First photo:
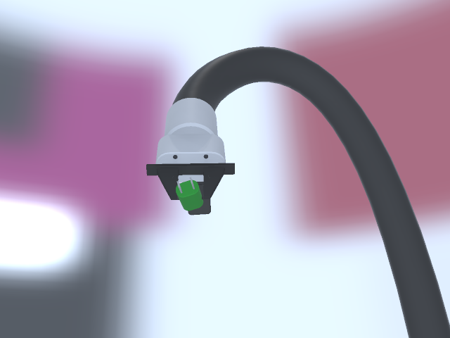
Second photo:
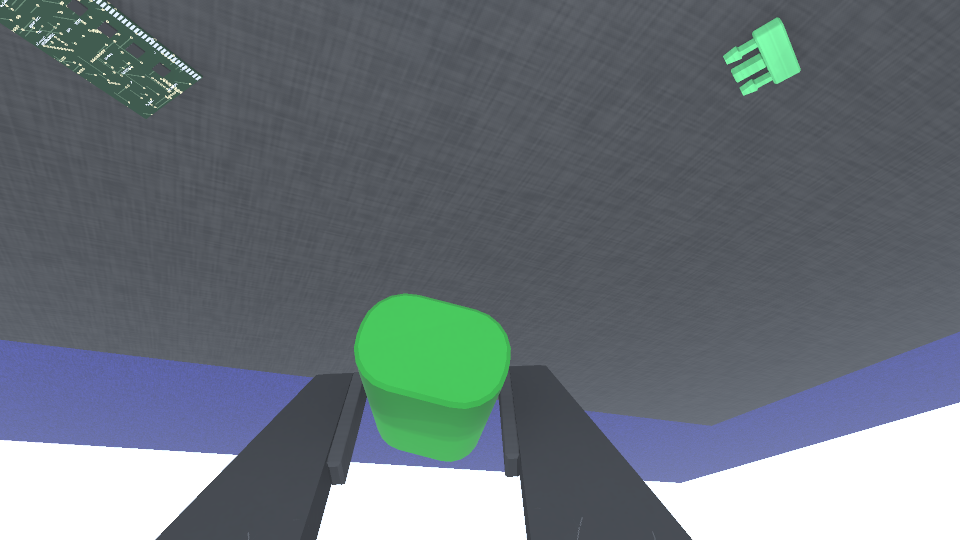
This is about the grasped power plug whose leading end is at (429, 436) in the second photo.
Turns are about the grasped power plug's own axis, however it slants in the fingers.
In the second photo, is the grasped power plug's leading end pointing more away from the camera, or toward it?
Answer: Away

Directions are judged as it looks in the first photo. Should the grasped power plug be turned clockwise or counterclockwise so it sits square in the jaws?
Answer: Clockwise

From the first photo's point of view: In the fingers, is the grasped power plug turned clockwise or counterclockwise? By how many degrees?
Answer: Counterclockwise, 15.5 deg

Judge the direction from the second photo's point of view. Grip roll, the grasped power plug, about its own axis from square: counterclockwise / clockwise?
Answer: Clockwise

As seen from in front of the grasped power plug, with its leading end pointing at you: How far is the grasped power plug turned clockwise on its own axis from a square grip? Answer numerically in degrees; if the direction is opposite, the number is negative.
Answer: -15.5
